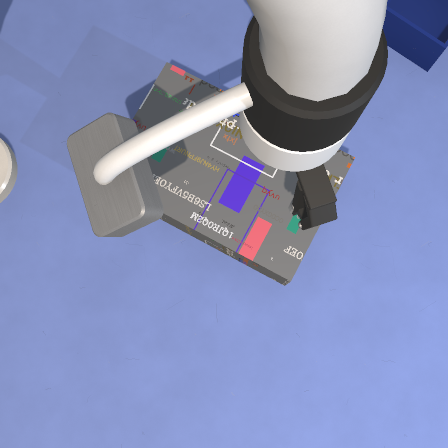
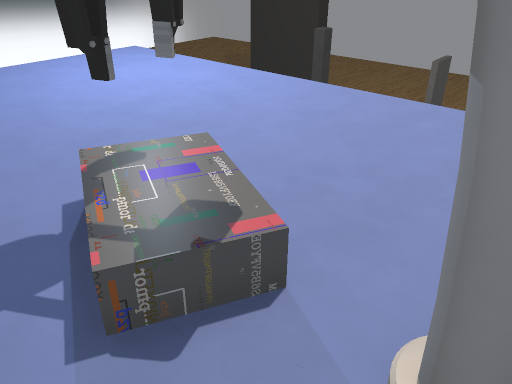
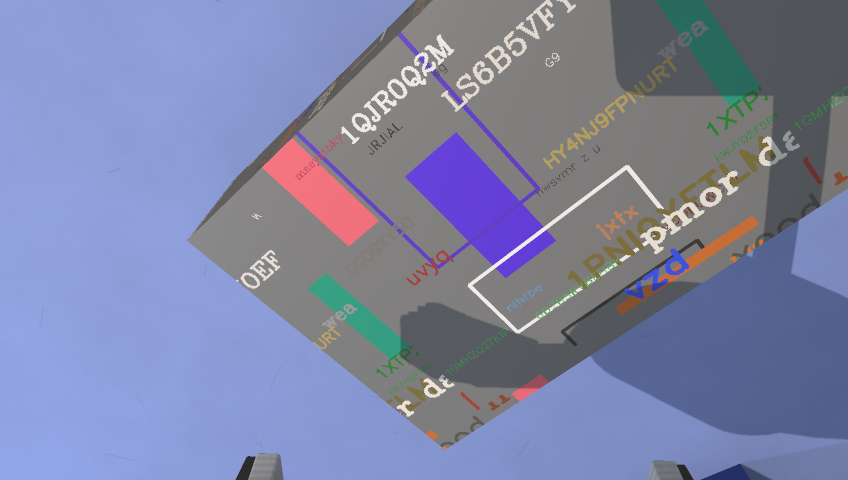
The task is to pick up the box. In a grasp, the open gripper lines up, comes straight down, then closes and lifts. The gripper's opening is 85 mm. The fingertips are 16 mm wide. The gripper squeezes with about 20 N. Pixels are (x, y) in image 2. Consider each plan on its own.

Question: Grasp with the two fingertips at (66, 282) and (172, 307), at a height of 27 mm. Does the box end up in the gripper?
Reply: No

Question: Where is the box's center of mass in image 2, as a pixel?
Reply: (169, 209)

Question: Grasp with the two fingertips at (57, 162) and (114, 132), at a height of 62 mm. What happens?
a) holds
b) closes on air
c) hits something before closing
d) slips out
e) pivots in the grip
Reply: b
